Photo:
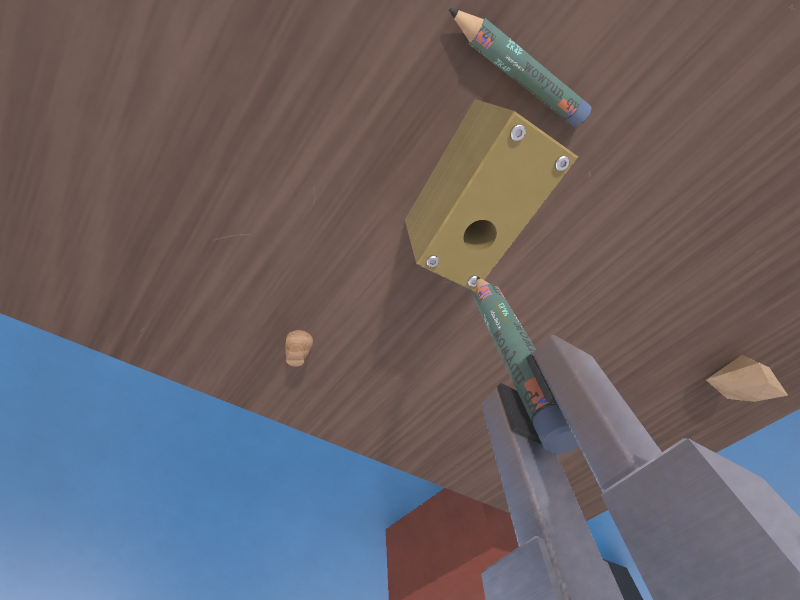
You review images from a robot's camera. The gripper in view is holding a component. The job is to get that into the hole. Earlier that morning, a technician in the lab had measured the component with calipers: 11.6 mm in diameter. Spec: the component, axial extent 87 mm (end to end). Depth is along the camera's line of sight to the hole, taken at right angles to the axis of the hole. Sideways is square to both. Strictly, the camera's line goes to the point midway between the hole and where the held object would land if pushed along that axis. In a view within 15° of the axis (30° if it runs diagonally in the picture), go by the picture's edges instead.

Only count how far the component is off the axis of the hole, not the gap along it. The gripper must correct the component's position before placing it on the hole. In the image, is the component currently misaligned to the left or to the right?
To the left
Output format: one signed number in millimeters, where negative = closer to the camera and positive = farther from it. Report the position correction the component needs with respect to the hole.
-14
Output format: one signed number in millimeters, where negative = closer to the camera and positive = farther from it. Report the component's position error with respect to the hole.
14
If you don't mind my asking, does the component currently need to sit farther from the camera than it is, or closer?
closer
